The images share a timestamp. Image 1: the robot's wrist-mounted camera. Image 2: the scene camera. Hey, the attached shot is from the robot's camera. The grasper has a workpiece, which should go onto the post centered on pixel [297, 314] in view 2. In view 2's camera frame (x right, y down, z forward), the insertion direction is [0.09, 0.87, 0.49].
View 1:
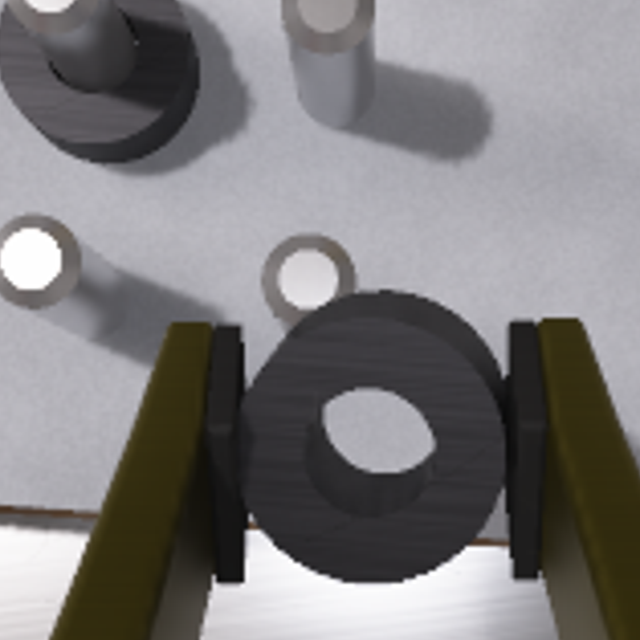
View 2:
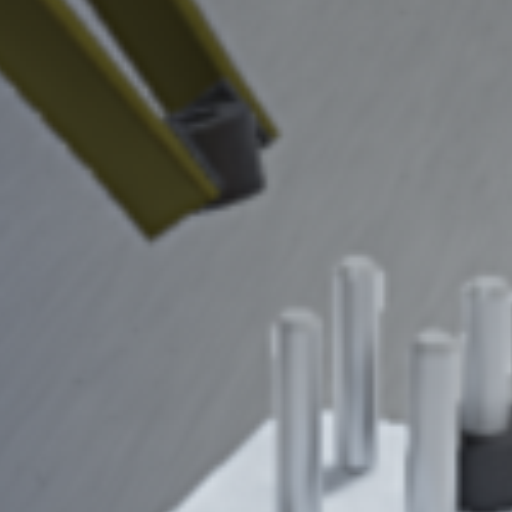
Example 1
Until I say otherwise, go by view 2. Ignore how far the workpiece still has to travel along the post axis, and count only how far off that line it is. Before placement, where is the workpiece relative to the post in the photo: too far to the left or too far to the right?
It's too far to the left.
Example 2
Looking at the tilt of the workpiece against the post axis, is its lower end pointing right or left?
Right
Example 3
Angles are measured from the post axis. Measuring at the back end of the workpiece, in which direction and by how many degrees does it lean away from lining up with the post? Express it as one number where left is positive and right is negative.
+10.9°
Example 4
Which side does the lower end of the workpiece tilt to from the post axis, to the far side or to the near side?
Near side
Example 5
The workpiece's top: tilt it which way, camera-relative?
Toward the camera.
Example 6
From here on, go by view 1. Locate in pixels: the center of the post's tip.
(308, 279)
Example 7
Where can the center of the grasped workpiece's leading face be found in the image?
(384, 414)
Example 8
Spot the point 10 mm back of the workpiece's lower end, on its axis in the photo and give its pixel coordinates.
(375, 437)
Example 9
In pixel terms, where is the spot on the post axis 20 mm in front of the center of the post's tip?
(301, 258)
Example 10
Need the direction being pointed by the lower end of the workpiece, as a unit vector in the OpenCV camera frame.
[0.06, -0.23, 0.97]
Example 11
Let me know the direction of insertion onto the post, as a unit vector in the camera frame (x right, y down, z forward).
[-0.02, 0.01, 1.00]
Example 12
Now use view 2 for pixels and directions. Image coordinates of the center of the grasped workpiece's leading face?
(209, 199)
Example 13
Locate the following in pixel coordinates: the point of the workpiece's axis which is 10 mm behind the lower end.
(198, 150)
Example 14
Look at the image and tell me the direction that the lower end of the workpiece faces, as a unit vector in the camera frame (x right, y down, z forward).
[0.25, 0.92, 0.30]
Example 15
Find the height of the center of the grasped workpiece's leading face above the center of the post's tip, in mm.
26.0
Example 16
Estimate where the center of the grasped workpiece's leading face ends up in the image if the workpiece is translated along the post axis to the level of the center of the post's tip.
(212, 320)
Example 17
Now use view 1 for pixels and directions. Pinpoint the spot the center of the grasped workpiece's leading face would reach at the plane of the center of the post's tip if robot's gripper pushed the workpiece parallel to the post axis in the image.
(383, 422)
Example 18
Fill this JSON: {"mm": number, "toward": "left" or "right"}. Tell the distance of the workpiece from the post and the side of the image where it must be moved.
{"mm": 7.9, "toward": "left"}
